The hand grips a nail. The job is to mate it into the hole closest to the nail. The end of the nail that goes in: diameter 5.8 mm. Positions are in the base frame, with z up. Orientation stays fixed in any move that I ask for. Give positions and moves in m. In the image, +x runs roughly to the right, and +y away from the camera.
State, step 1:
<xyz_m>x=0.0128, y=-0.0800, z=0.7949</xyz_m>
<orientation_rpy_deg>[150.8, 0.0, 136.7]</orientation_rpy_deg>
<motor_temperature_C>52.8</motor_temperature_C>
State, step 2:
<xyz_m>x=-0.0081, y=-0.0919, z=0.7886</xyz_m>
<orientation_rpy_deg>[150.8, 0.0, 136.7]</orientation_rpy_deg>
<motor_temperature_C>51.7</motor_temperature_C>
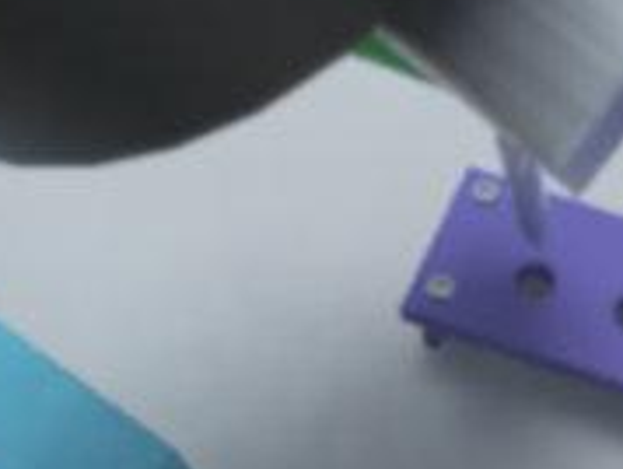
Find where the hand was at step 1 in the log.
x=0.0128, y=-0.0800, z=0.7949
